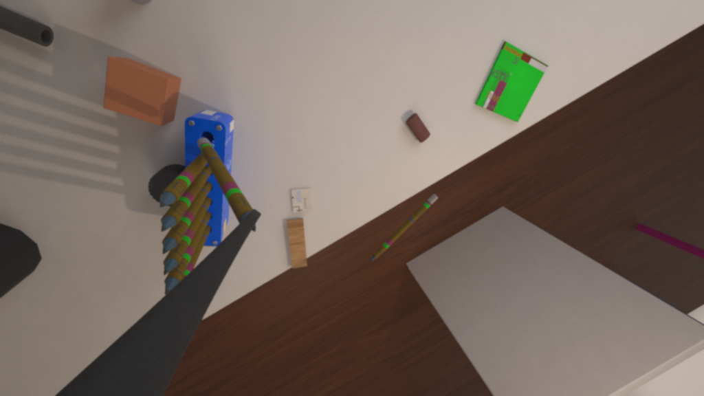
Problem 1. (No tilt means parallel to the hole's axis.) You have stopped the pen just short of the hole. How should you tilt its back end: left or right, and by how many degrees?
Left, 21°
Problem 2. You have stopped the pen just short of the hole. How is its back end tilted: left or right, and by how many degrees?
Right, 21°
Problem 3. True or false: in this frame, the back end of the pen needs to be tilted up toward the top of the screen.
True
